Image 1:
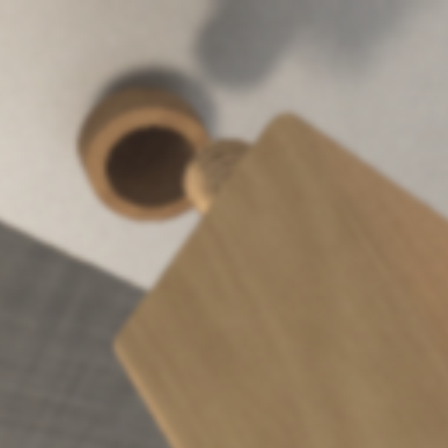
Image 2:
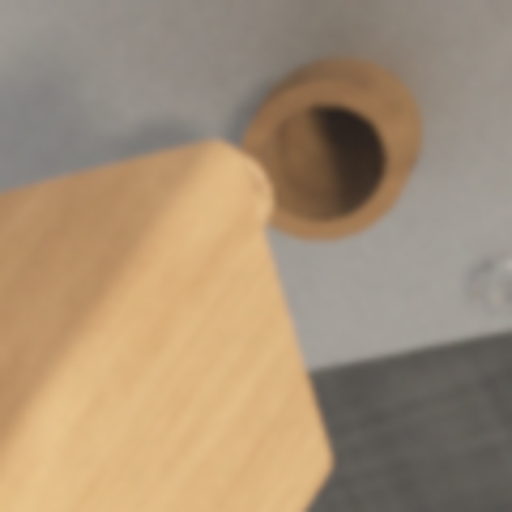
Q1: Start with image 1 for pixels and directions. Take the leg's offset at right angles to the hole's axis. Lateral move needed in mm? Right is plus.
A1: -7.0 mm
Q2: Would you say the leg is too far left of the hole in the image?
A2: No
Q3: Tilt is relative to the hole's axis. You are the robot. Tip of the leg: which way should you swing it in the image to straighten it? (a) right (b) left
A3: a
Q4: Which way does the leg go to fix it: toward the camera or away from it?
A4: Away from the camera, 1.0 mm.
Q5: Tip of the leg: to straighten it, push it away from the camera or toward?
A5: Toward
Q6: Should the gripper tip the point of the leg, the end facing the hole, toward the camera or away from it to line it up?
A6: Toward the camera
